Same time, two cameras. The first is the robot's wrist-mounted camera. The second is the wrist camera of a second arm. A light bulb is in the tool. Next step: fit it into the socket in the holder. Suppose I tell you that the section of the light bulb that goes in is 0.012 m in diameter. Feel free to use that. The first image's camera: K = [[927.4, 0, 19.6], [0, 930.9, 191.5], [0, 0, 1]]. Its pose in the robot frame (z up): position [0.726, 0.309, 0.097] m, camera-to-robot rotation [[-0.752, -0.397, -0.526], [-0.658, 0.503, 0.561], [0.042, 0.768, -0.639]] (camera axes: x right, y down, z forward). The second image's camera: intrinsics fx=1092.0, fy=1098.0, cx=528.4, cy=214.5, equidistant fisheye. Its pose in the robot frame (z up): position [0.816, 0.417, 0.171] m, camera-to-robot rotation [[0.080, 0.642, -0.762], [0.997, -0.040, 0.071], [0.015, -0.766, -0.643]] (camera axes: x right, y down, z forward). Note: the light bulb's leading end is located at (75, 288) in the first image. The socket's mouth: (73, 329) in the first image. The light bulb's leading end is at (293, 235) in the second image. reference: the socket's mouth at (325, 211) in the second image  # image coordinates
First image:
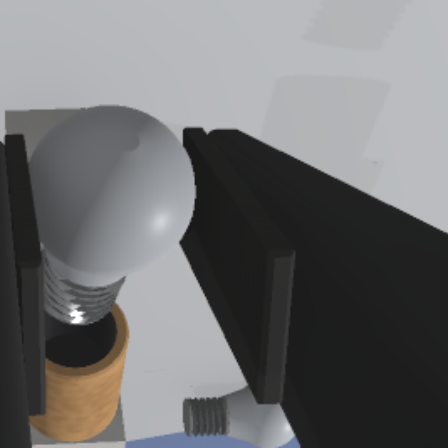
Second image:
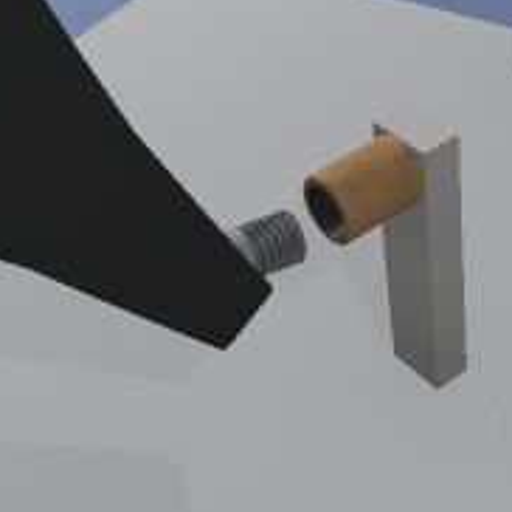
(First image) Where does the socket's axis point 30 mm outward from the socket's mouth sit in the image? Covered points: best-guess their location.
(83, 200)

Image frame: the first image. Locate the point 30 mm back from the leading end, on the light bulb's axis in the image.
(117, 166)

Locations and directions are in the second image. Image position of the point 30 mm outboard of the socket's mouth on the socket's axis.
(207, 281)

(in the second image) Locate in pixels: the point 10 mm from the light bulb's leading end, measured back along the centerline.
(250, 251)

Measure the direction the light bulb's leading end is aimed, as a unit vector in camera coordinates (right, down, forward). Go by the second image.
[0.77, -0.31, 0.56]

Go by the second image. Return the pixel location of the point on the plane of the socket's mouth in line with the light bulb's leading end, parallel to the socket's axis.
(326, 216)

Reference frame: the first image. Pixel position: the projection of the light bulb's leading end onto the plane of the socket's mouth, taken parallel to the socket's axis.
(72, 321)

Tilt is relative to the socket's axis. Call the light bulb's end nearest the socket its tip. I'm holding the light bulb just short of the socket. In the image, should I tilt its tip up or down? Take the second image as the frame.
Up

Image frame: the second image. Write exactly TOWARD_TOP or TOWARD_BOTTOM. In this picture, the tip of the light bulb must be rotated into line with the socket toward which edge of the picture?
TOWARD_TOP

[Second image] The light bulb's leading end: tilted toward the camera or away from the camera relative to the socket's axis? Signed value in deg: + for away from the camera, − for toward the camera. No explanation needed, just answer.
0

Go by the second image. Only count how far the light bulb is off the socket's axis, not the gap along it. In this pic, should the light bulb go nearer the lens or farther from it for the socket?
Nearer

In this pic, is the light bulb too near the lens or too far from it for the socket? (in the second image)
Too far
